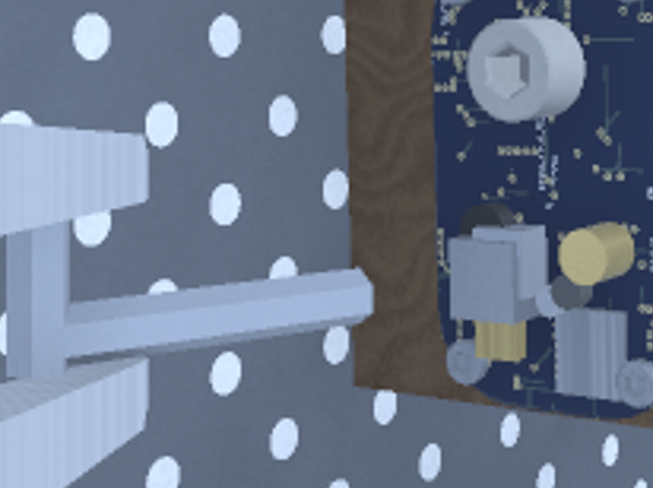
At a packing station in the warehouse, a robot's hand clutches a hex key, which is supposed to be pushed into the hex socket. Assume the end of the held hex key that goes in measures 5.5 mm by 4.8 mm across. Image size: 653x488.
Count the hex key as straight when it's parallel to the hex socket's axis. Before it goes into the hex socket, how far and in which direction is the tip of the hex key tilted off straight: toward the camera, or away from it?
19° toward the camera
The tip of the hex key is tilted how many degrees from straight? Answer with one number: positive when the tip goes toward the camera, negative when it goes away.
+19°
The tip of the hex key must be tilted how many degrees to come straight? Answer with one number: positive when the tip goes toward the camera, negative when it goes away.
-19°
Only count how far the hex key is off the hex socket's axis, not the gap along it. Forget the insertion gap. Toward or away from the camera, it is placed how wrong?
Too much toward the camera
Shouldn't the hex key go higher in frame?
Yes
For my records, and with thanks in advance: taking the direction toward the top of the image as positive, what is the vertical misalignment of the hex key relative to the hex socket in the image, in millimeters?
-21.0 mm
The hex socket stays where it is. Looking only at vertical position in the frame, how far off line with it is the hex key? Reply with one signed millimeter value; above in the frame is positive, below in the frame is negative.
-21.0 mm
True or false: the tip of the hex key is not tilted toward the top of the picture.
True
